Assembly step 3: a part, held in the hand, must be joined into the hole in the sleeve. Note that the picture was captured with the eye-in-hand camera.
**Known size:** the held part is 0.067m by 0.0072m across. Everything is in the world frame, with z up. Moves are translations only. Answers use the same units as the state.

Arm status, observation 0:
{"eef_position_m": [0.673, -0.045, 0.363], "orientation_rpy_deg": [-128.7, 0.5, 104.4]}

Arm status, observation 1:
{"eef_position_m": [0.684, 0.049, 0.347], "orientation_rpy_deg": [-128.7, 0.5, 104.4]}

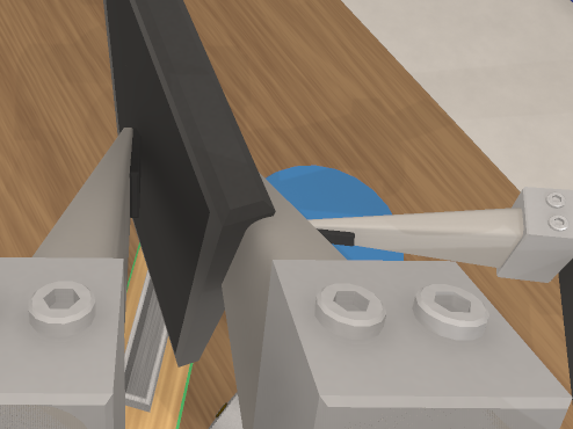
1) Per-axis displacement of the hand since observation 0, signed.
[0.011, 0.094, -0.016]
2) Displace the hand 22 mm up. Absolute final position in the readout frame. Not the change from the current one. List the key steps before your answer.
Now at [0.684, 0.049, 0.347]
Move by [0.000, 0.000, 0.022]
x: 0.684 + 0.000 = 0.684
y: 0.049 + 0.000 = 0.049
z: 0.347 + 0.022 = 0.369
So: [0.684, 0.049, 0.369]
